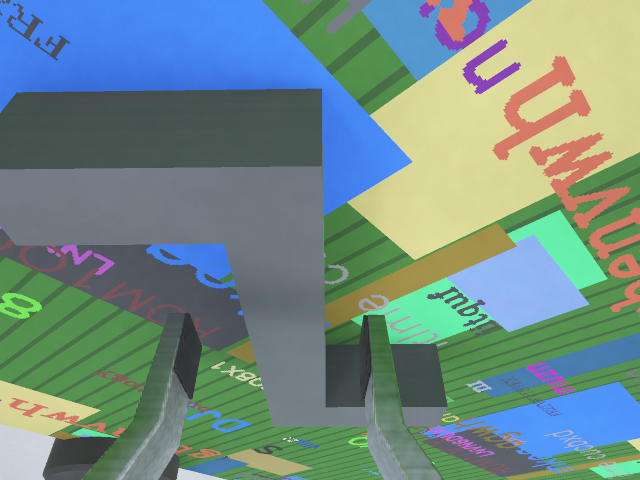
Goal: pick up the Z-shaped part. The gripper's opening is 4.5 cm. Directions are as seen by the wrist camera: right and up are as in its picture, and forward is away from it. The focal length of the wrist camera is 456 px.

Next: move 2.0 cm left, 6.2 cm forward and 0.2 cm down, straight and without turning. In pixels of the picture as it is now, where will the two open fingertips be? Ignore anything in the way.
(189, 304) and (299, 305)

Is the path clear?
No.

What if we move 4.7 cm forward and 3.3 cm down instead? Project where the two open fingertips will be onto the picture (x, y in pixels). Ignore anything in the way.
(229, 393) and (349, 394)
